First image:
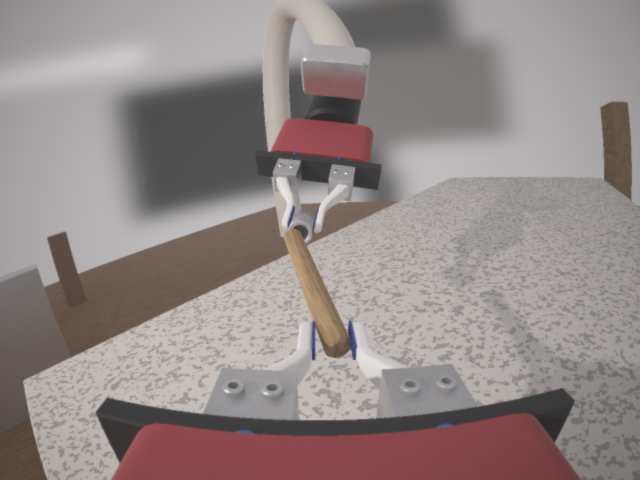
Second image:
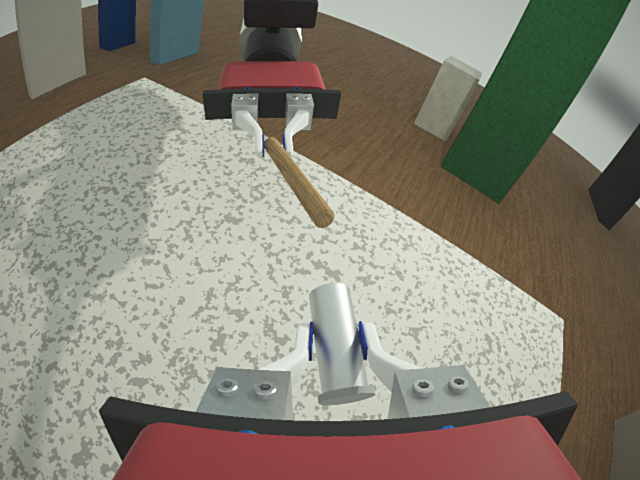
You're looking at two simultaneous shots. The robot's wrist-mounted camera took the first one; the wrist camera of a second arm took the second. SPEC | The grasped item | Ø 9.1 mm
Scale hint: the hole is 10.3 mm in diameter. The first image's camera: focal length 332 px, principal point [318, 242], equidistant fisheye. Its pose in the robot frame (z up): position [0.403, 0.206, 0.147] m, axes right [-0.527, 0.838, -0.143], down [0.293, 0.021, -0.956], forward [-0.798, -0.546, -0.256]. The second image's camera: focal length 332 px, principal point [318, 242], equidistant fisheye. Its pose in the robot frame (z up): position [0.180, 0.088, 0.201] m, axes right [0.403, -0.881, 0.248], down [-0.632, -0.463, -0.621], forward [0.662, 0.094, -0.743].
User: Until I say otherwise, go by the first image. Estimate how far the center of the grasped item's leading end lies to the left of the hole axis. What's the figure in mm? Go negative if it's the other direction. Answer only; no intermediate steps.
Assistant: 2

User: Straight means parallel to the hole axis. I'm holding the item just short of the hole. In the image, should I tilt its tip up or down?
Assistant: Down

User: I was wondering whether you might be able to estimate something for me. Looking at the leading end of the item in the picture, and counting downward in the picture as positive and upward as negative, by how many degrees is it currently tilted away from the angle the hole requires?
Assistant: -13°

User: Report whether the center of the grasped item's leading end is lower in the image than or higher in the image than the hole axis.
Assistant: higher

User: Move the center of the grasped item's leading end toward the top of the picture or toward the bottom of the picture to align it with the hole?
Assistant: down
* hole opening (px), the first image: [299, 233]
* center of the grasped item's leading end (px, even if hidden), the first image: [292, 235]
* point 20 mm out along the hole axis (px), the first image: [298, 241]
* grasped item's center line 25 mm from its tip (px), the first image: [302, 259]
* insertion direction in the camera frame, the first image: [0.00, -0.23, 0.97]
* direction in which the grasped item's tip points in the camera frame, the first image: [-0.24, -0.44, 0.86]
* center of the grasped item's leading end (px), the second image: [325, 220]
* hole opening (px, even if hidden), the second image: [329, 292]
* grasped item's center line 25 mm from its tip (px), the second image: [303, 189]
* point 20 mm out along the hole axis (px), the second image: [321, 248]
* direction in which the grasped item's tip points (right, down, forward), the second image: [0.38, 0.61, -0.70]
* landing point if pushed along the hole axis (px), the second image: [337, 285]
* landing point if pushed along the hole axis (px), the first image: [295, 225]
